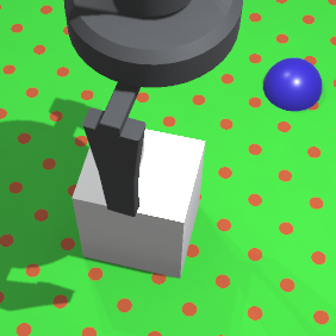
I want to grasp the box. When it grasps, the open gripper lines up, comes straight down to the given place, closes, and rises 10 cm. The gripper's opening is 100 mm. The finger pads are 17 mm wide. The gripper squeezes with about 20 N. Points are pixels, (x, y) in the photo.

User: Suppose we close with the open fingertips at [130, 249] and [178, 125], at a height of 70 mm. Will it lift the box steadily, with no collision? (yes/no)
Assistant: yes
